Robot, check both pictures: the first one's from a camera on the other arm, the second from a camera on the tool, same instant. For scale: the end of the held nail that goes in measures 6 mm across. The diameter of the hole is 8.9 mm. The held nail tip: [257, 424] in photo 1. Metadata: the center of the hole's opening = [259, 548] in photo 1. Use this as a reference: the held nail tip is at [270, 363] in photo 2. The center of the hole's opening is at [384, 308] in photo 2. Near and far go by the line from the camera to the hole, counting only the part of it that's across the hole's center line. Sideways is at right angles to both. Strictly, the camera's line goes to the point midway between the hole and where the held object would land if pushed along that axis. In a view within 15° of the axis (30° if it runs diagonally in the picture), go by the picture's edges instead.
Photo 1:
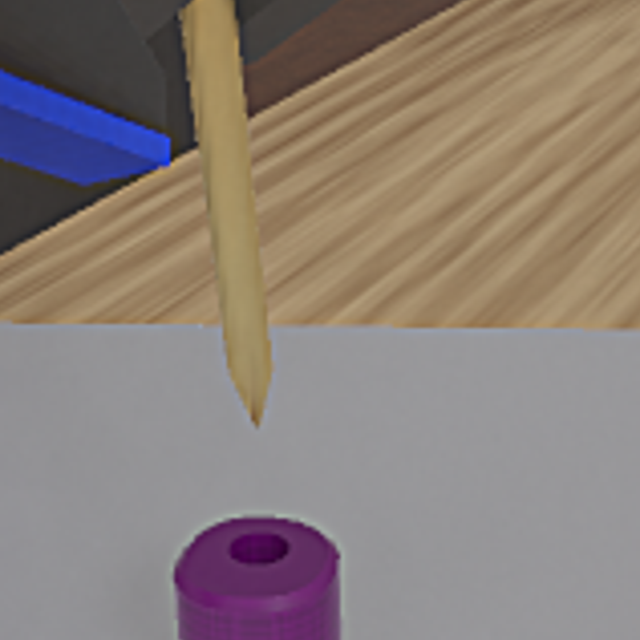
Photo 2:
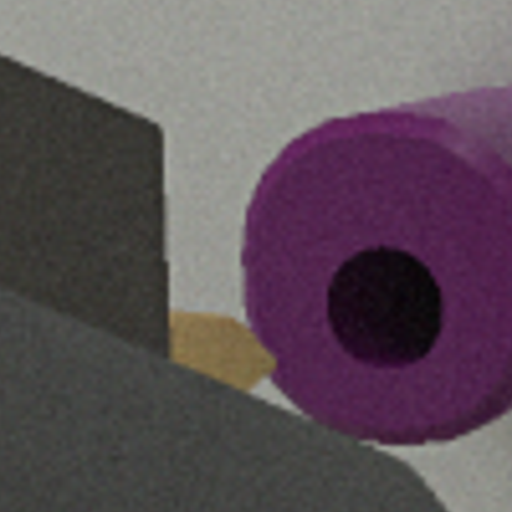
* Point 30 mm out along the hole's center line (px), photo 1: [246, 355]
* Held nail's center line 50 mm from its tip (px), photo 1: [214, 65]
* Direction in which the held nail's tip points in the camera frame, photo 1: [0.02, 0.67, 0.74]
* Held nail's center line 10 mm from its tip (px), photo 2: [207, 360]
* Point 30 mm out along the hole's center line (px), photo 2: [212, 376]
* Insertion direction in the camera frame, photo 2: [0.50, -0.11, 0.86]
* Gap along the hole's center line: 19 mm
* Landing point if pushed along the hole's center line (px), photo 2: [376, 320]
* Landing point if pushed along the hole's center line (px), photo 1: [264, 545]
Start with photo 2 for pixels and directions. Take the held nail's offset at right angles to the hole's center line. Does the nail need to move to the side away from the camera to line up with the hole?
No
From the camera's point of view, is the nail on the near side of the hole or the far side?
The far side.
